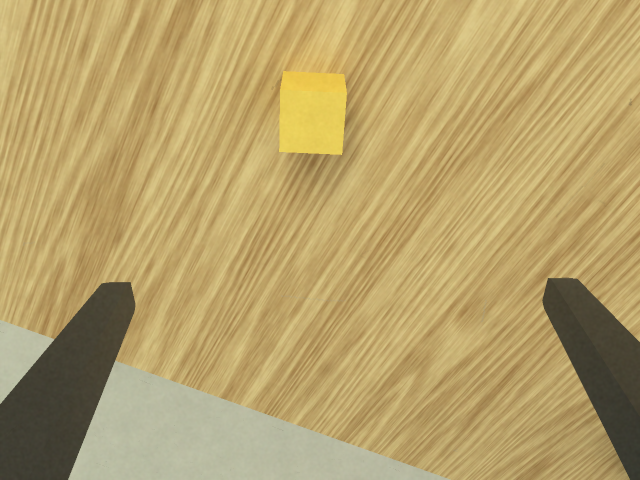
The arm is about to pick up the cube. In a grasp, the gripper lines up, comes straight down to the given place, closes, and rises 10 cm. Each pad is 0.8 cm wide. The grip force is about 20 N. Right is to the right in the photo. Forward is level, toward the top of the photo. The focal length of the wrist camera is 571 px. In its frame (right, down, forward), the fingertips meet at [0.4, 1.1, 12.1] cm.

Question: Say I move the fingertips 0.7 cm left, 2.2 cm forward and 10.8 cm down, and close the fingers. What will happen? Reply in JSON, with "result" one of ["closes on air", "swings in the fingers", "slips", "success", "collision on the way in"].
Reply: {"result": "closes on air"}

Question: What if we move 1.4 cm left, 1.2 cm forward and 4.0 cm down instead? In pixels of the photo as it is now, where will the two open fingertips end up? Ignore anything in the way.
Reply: [114, 161] and [450, 158]

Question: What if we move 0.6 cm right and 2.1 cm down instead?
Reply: [183, 241] and [542, 238]
